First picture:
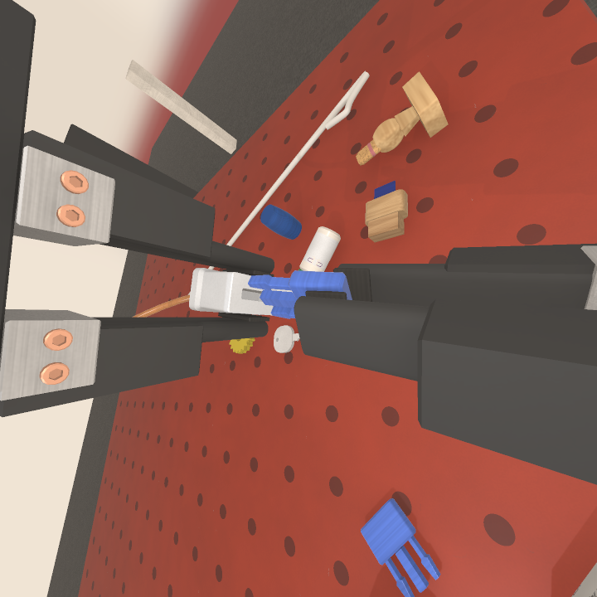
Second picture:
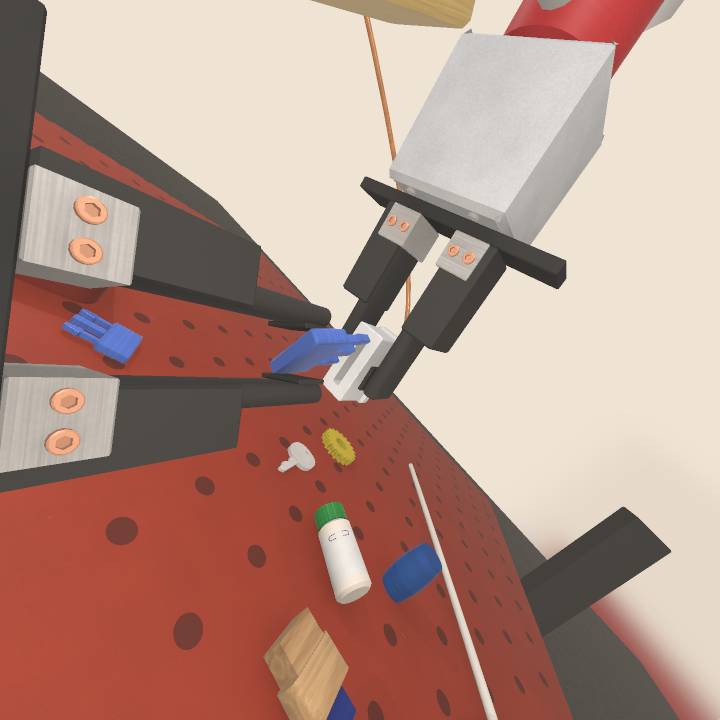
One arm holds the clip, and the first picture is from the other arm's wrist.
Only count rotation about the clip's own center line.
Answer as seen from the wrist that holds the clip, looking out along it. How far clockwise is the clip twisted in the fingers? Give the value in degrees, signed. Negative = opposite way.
-30

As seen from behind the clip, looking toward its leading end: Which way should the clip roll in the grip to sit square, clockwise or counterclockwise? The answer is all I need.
clockwise
